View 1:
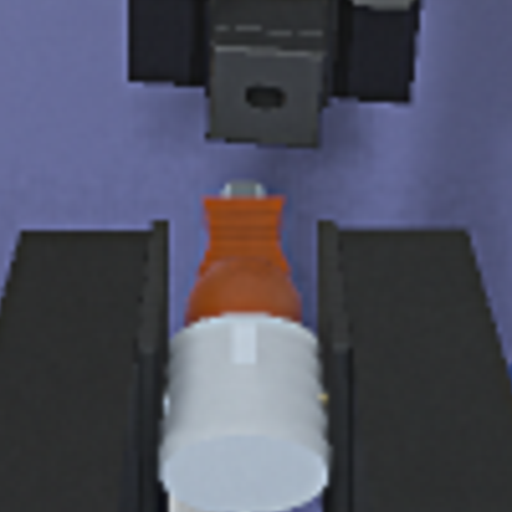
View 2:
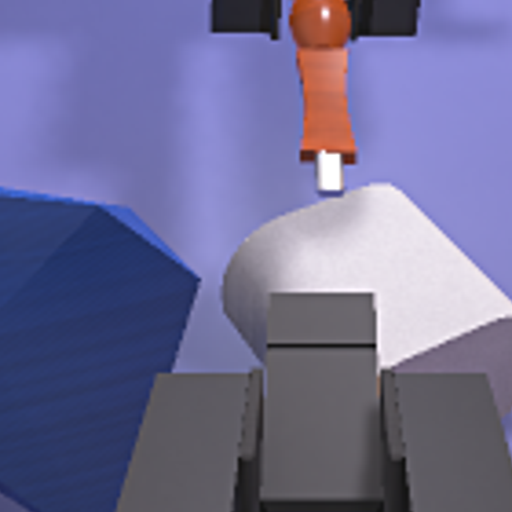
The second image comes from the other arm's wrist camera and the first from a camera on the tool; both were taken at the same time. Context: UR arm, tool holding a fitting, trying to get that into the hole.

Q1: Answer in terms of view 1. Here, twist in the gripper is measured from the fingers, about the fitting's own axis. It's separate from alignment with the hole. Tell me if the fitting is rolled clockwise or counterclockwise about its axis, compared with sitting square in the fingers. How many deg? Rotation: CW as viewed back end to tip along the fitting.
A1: Unclear from this view: probably between 11° clockwise and 23° counterclockwise. I'd look again from closer, or from another side.
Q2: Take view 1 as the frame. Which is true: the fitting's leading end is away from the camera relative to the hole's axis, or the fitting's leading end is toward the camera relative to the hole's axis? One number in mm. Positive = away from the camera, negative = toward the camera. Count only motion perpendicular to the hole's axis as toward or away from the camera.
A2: 2.2
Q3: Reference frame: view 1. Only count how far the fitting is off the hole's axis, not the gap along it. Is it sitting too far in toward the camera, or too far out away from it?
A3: Too far out away from it
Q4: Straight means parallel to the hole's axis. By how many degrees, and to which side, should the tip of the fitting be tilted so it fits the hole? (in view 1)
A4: 2° to the right
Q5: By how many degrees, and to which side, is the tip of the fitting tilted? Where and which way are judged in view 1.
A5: 2° to the left
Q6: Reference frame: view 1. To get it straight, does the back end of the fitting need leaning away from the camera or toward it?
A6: Away from the camera
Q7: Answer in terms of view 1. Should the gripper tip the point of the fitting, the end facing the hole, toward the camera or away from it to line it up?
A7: Toward the camera
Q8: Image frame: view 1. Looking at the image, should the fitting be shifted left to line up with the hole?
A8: No
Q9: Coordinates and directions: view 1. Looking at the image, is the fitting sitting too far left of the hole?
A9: Yes
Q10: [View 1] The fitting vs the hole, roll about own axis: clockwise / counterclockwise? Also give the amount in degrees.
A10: Unclear from this view: somewhere between 14° clockwise and 20° counterclockwise. A closer look or another angle would help.
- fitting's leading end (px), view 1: (243, 190)
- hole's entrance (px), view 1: (265, 98)
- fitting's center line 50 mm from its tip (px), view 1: (244, 436)
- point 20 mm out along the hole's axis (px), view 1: (257, 167)
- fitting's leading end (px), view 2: (330, 193)
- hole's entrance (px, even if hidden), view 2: (321, 319)
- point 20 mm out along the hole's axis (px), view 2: (321, 180)
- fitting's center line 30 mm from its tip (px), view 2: (319, 22)
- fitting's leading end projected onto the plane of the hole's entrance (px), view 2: (331, 332)
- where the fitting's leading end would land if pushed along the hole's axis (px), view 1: (252, 119)
